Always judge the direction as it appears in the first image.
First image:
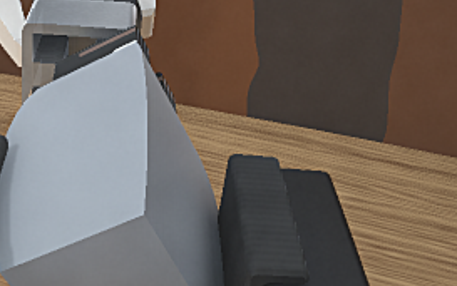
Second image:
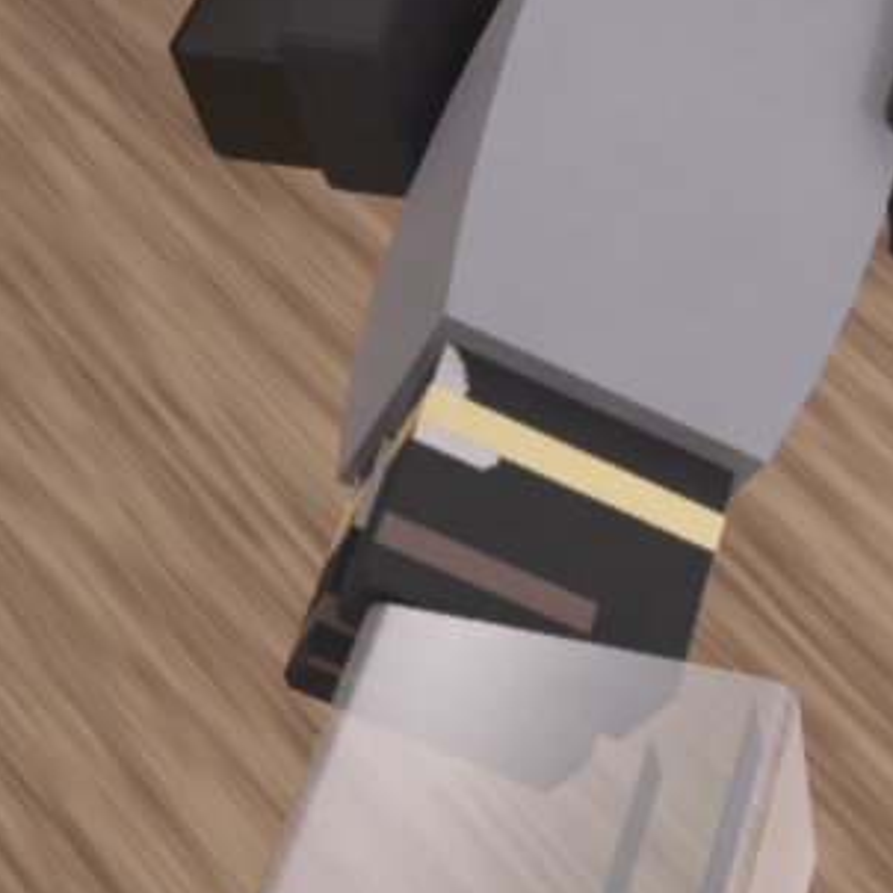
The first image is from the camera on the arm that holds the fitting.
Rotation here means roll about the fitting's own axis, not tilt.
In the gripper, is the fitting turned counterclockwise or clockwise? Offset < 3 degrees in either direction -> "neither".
counterclockwise
